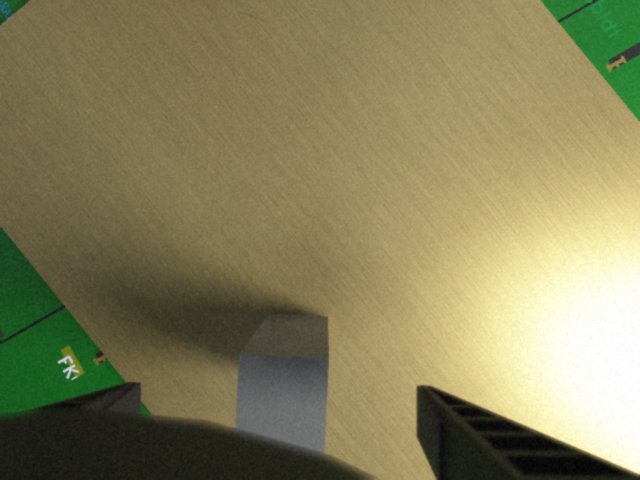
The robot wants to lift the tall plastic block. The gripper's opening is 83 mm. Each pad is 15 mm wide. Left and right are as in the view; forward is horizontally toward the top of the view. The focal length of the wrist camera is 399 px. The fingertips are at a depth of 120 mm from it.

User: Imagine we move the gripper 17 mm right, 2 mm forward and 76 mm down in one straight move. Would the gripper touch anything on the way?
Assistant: No
